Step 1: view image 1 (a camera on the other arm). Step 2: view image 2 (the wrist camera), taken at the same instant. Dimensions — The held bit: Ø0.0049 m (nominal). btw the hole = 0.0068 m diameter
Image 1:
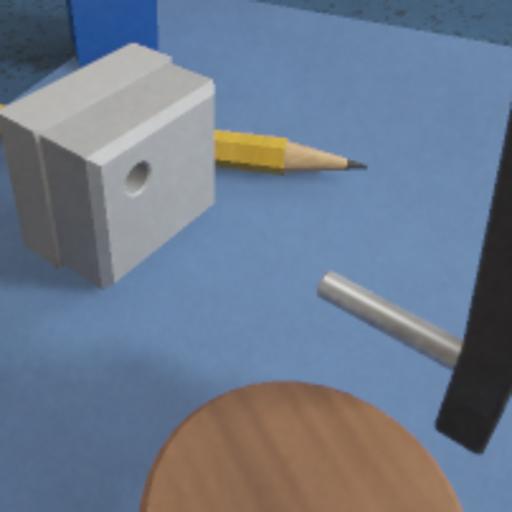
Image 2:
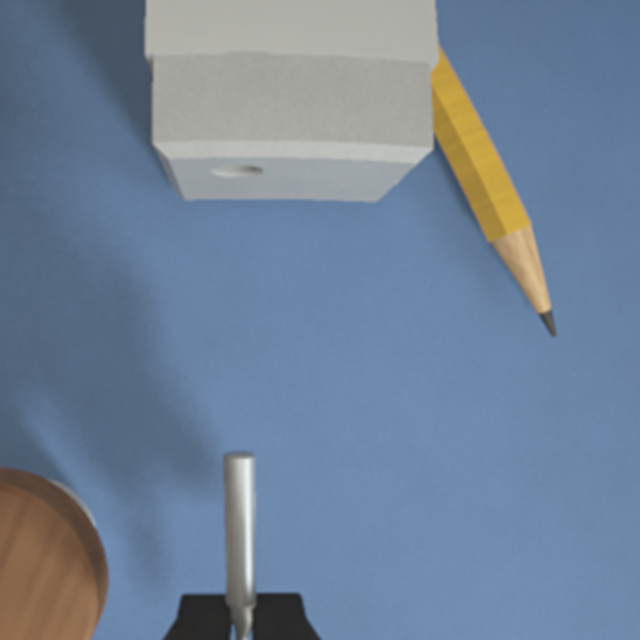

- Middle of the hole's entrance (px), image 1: [138, 179]
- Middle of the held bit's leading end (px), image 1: [322, 282]
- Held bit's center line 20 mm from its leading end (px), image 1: [436, 344]
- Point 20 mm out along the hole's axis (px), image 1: [216, 219]
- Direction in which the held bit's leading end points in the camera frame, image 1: [-0.77, -0.37, 0.52]
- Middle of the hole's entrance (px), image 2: [237, 171]
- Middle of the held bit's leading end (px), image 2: [239, 453]
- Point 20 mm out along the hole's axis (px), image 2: [238, 302]
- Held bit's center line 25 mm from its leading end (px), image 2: [241, 604]
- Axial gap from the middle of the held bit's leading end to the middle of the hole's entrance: 43 mm
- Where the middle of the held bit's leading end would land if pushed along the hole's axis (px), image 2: [237, 173]
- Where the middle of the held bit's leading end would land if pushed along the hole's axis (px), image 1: [138, 185]
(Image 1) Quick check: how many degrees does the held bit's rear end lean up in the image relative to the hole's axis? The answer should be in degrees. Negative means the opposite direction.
0
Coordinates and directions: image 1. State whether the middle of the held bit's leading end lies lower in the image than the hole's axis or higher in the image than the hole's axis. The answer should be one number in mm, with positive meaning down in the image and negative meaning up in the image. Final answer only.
1
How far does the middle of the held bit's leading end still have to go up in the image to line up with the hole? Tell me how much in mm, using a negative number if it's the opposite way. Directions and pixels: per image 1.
1
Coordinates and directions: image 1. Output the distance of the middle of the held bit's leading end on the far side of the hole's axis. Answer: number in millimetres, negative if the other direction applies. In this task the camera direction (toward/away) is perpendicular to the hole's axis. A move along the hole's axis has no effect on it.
1
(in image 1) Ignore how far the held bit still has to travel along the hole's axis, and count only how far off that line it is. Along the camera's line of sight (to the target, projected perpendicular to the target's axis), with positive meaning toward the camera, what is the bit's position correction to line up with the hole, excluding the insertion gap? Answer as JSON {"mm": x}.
{"mm": 1}
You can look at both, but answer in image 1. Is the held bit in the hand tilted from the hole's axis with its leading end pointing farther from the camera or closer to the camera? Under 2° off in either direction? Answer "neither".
neither
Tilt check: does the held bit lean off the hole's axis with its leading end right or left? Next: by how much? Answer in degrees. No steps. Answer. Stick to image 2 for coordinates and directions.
0°
